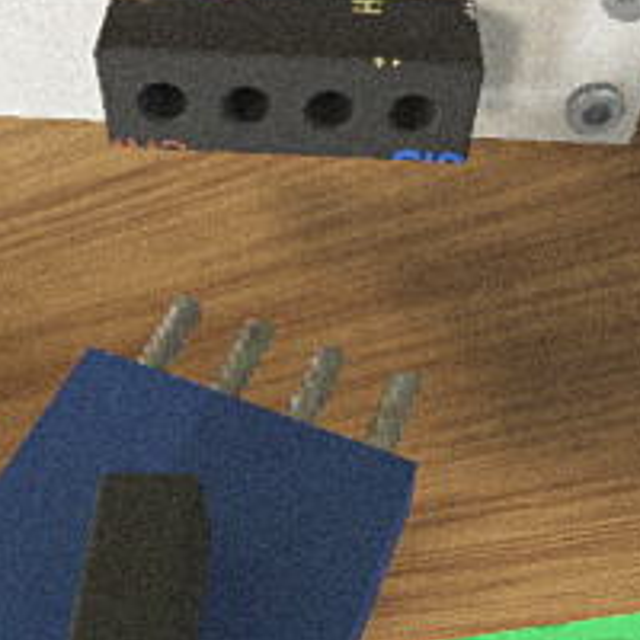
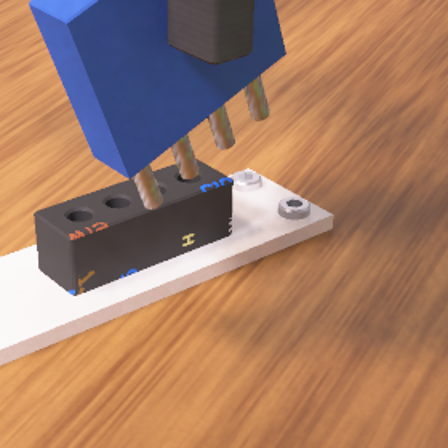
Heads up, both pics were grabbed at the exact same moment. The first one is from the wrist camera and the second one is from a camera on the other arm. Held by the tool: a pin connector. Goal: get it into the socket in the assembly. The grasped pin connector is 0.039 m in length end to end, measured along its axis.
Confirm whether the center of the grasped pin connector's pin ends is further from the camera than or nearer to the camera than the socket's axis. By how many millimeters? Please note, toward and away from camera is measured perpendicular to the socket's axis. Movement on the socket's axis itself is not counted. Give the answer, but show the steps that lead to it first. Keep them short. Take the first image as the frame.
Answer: The first image: leading end at x=295, y=341, socket at x=289, y=110
The second image: leading end at x=208, y=157, socket at x=136, y=194
Let g be the gap along the axis, d the offset away from the first image's camera, and s the offset to the right in the first image
s ≈ 2.1 mm
In the first image it looks 23.0 mm out along the axis: 0.63 g + 0.78 d - 0.01 s = 23.0
In the second image it looks 5.6 mm out along the axis: 0.89 g - 0.38 d + 0.25 s = 5.6
Solving: g = 13.6 mm, d = 18.5 mm
Answer: 18.5 mm further
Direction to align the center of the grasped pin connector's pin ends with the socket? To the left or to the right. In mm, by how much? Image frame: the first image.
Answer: 2.1 mm left
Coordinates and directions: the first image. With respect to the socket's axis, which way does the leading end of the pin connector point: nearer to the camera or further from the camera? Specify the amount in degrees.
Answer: 3° nearer
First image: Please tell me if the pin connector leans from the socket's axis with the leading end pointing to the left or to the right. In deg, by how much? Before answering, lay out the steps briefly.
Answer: Leading end at x=295, y=341
10 mm back along its center line: x=253, y=420
If it were straight, that would be at x=291, y=425
The difference has a component of 37.7 px to the left
At about 10.54 px/mm, that's 37.7 / 10.54 = 3.6 mm
Its back end leans asin(3.6 / 10) = 21° that way, so its leading end points to the right
Answer: 21° right
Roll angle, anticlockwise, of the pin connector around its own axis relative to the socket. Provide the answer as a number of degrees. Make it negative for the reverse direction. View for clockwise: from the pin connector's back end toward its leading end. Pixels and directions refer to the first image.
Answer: 1
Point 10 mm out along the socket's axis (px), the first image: x=284, y=181
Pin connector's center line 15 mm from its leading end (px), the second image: x=184, y=83
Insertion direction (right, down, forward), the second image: [0.00, 0.80, 0.60]
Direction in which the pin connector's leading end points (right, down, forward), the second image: [0.25, 0.59, 0.77]
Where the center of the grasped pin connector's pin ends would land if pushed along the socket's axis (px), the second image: x=206, y=232
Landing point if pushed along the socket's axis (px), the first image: x=301, y=243
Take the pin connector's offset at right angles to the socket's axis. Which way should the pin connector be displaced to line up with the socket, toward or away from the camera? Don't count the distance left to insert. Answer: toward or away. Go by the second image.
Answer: away
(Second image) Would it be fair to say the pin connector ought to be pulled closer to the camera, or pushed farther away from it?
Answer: pushed
